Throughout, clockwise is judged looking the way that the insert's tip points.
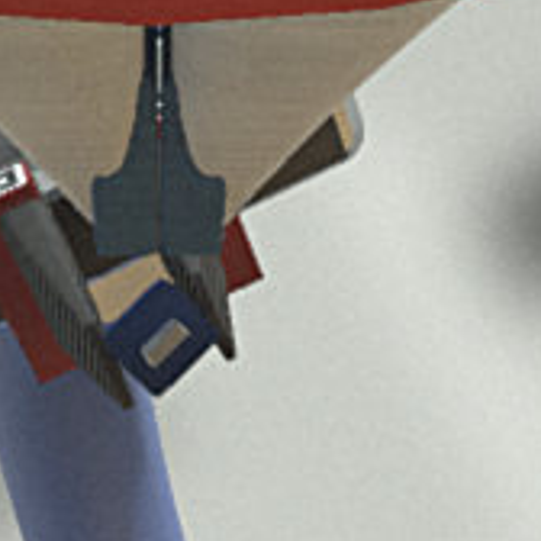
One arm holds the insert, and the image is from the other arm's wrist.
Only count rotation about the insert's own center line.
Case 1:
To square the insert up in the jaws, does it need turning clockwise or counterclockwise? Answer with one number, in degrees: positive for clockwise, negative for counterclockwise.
-19
